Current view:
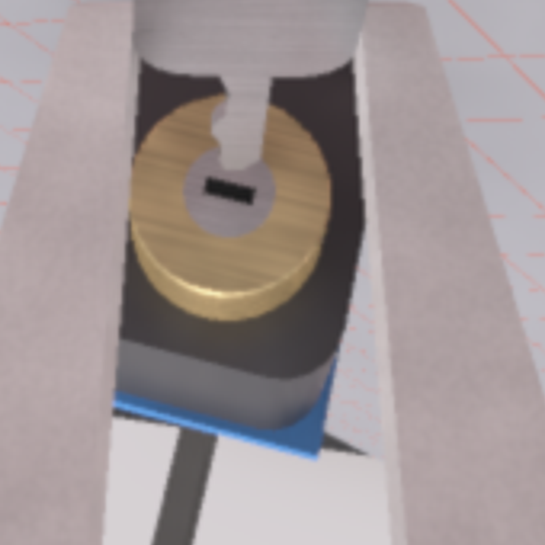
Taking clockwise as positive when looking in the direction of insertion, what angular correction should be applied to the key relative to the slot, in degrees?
14°
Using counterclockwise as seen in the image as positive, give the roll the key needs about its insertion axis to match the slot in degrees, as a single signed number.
-14
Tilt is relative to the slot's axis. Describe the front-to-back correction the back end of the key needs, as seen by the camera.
Leaning toward the camera
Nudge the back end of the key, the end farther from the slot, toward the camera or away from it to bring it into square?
Toward the camera
